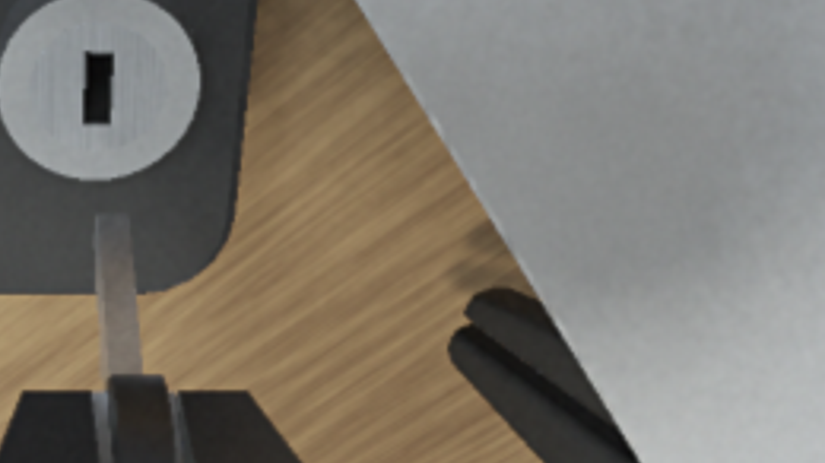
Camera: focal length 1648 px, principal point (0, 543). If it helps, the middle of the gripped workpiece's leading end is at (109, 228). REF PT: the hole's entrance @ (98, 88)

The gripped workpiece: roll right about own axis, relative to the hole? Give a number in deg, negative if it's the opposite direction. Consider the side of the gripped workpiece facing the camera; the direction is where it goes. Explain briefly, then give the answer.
Across its tip, its midline runs from (94, 228) to (124, 228)
Matched to the hole, that would run from (94, 228) to (124, 228)
So it's rolled about 0°
Answer: 0

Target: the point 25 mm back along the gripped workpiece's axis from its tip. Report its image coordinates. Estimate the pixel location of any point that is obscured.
(125, 429)

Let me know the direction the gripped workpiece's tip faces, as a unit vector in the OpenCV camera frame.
[0.00, -0.72, 0.70]

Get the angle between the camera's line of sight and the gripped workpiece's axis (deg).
35°

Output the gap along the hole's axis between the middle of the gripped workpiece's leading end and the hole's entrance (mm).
26.2 mm

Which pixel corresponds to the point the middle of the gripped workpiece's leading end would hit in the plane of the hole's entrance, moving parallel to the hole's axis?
(98, 87)
